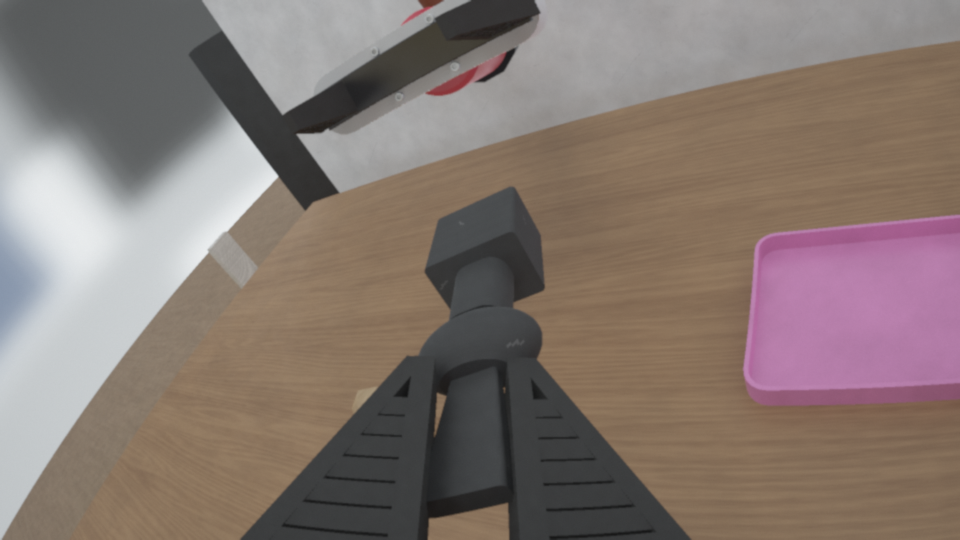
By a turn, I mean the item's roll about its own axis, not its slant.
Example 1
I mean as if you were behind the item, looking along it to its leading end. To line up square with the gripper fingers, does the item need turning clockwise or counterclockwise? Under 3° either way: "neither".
Clockwise
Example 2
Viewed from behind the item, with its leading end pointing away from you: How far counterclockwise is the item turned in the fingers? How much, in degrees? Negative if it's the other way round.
29
